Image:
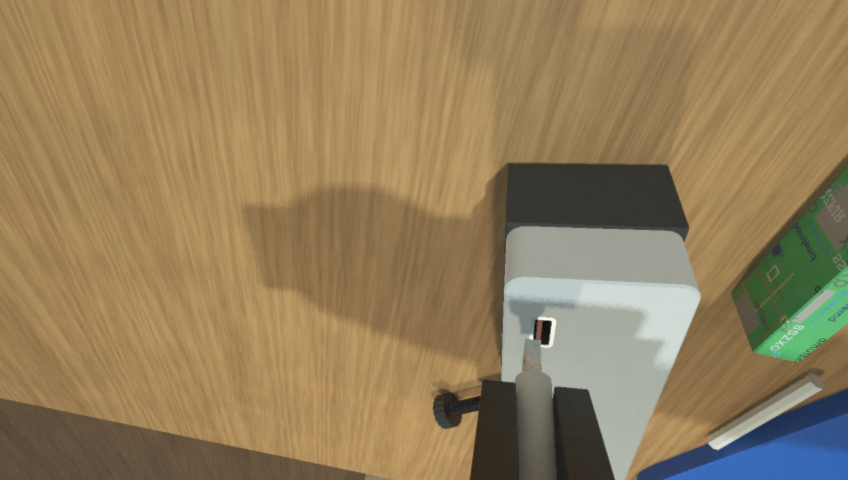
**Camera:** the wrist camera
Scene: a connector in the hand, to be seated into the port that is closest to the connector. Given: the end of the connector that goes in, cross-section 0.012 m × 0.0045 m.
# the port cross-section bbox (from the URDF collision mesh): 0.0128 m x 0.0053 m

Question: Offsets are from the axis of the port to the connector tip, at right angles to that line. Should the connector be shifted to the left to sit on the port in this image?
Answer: No
